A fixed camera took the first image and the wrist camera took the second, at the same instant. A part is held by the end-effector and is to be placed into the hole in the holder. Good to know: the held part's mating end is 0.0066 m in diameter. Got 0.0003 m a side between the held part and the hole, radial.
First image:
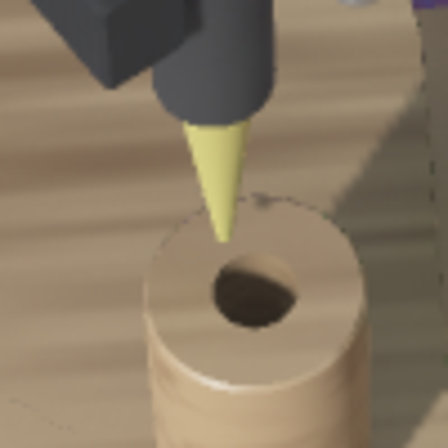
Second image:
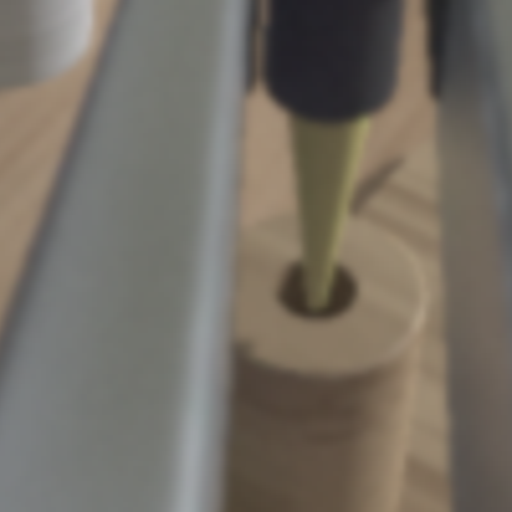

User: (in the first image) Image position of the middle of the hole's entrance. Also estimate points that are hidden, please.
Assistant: (255, 290)

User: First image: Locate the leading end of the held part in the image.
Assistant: (224, 234)

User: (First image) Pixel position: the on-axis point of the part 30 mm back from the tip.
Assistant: (212, 38)

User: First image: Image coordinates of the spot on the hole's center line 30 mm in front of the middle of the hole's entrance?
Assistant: (244, 97)

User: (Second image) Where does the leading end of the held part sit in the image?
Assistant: (315, 303)

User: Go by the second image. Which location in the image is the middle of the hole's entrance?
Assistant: (315, 288)

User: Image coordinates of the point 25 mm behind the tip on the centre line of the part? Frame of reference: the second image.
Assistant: (330, 73)

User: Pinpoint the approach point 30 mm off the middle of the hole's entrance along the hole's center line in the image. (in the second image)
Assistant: (332, 13)

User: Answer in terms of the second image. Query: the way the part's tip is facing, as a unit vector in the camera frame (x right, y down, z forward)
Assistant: [-0.02, 0.80, 0.60]

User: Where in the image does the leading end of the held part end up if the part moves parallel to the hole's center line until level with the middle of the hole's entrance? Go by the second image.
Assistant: (314, 328)

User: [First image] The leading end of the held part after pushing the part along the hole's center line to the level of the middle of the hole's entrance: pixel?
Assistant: (225, 253)

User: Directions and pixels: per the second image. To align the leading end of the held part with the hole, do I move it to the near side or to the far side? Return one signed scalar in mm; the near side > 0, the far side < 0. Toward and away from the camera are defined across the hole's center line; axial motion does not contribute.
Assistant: -4.3

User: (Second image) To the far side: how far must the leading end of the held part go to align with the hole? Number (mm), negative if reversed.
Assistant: 4.3
